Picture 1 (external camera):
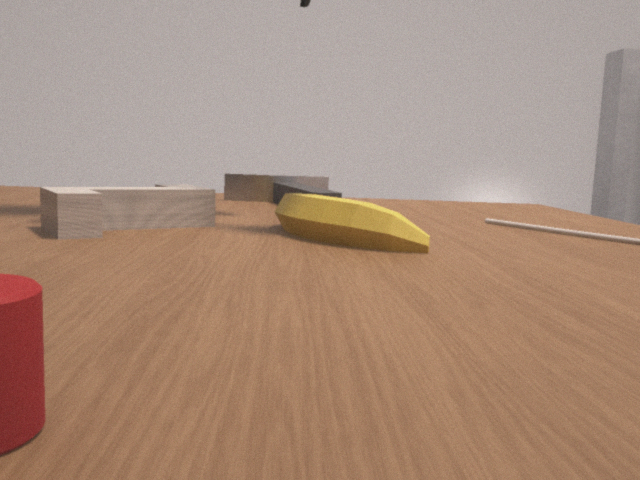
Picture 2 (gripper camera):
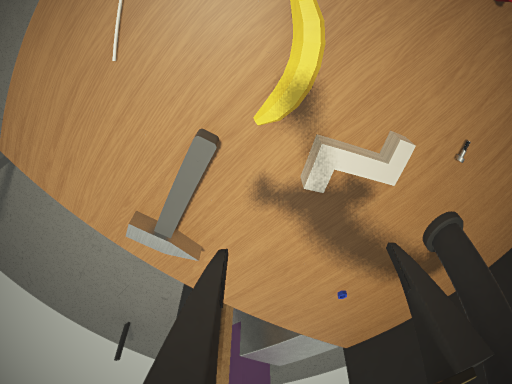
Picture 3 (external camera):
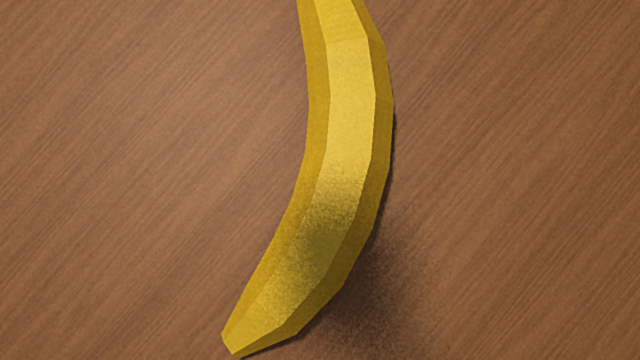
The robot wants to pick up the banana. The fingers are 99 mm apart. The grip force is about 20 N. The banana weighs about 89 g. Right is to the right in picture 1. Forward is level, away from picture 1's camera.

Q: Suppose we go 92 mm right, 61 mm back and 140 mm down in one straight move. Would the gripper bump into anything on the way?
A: No.
